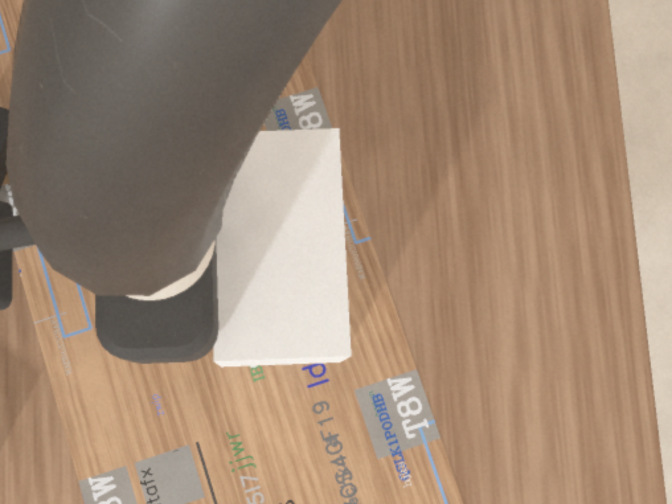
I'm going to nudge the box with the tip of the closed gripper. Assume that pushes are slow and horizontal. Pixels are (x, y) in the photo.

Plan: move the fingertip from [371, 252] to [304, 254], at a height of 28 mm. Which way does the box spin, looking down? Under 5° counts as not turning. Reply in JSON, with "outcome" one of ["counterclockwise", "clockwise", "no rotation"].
{"outcome": "no rotation"}
